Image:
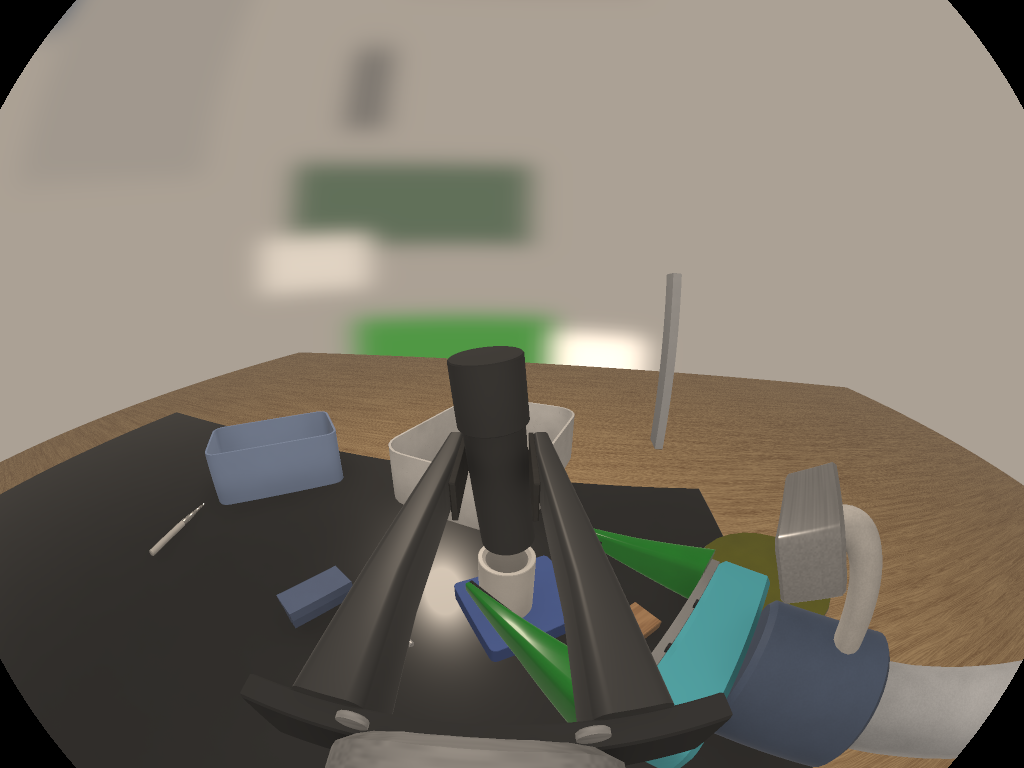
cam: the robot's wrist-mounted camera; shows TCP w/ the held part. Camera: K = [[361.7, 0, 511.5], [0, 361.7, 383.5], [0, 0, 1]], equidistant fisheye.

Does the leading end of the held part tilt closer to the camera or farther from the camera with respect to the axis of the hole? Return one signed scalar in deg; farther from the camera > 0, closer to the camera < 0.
4
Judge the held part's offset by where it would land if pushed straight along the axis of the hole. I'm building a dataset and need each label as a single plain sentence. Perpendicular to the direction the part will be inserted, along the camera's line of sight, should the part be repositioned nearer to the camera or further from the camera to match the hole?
It should be repositioned further from the camera.
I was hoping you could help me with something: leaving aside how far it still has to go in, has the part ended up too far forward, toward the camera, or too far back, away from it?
forward
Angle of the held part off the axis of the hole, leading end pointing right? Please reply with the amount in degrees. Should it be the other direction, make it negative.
7
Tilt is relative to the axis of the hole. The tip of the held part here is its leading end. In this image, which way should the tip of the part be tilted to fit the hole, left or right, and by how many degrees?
Left, 7 degrees
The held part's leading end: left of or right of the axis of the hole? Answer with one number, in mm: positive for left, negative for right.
-0.7
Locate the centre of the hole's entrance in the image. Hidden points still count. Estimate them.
(506, 556)
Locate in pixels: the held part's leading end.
(508, 539)
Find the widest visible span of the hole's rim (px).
43
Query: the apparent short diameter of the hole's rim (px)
28
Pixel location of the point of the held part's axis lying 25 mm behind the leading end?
(503, 499)
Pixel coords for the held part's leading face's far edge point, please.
(508, 525)
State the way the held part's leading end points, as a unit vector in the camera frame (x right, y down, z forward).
[0.09, 0.94, 0.32]
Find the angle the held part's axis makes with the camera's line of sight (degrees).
47
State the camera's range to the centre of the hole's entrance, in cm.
22.9 cm
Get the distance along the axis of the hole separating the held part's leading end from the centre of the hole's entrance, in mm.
39.0
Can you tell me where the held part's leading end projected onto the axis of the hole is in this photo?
(508, 504)
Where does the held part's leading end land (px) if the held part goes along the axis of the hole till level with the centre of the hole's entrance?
(507, 592)
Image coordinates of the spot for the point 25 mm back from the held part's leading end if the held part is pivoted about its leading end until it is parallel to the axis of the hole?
(509, 497)
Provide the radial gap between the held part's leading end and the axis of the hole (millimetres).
31.2
